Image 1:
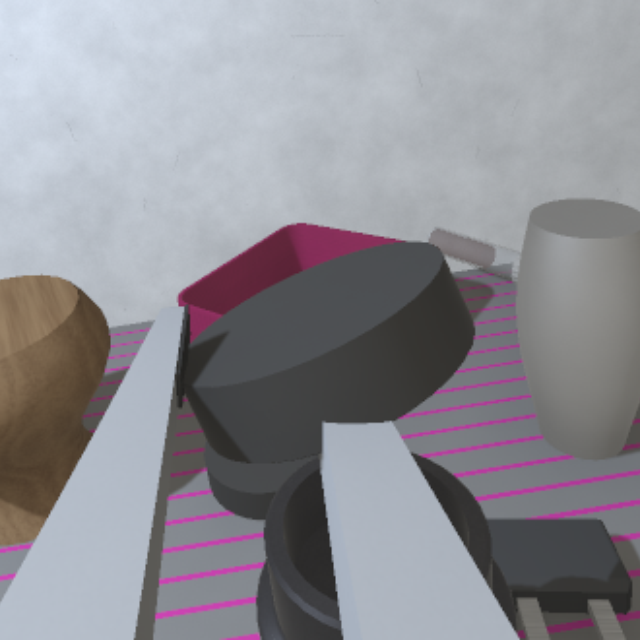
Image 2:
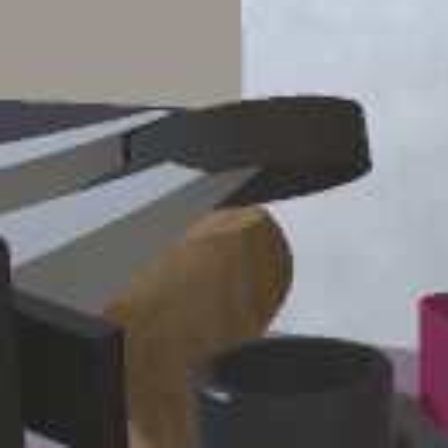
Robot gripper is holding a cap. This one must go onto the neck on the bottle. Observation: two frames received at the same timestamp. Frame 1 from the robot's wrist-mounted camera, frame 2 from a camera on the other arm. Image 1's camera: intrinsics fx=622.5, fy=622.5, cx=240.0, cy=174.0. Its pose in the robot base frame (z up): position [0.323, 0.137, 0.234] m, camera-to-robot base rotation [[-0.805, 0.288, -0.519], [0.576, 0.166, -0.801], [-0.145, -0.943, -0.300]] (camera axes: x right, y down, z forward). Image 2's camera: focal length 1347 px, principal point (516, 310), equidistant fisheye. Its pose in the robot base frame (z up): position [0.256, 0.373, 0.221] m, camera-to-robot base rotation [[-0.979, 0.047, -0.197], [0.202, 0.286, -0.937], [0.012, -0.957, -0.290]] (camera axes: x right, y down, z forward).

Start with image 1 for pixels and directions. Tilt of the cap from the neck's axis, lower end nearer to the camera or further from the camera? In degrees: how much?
12° nearer
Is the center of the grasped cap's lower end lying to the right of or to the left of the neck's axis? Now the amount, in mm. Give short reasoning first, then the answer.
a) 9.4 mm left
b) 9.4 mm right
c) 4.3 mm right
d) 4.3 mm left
Lower end at (335, 371), neck at (372, 522)
Gap along the axis ≈ 46.5 mm
Pushed straight on, it lands at (356, 547)
Its miss has a component of 19.1 px to the left
Scale that way ≈ 4.43 px/mm
Offset = 19.1 / 4.43 = 4.3 mm
Final answer: d
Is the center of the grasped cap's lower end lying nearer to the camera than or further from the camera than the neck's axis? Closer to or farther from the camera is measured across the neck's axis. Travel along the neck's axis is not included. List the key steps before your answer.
Image 1: lower end at (335, 371), neck at (372, 522)
Image 2: lower end at (255, 186), neck at (291, 366)
Let g be the gap along the axis, d the offset away from image 1's camera, and s the offset to the right in image 1
s ≈ -4.3 mm
In image 1 it looks 26.7 mm out along the axis: 0.68 g + 0.74 d + 0.01 s = 26.7
In image 2 it looks 43.2 mm out along the axis: 0.94 g + 0.25 d - 0.21 s = 43.2
Solving: g = 46.8 mm, d = -6.9 mm
Final answer: Nearer
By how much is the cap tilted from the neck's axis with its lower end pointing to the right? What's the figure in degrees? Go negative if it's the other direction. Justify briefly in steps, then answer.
Lower end at (335, 371)
10 mm back along its center line: (314, 326)
If it were straight, that would be at (330, 327)
The difference has a component of 15.9 px to the left
At about 5.06 px/mm, that's 15.9 / 5.06 = 3.1 mm
Its rear end leans asin(3.1 / 10) = 18° that way, so its lower end points to the right
Final answer: 18
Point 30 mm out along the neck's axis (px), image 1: (361, 416)
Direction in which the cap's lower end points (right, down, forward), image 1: [0.43, 0.90, 0.05]
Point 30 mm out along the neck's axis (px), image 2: (287, 250)
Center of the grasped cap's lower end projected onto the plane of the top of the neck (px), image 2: (262, 370)
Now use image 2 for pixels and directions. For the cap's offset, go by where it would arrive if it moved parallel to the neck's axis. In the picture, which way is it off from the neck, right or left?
left
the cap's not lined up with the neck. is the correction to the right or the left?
to the right
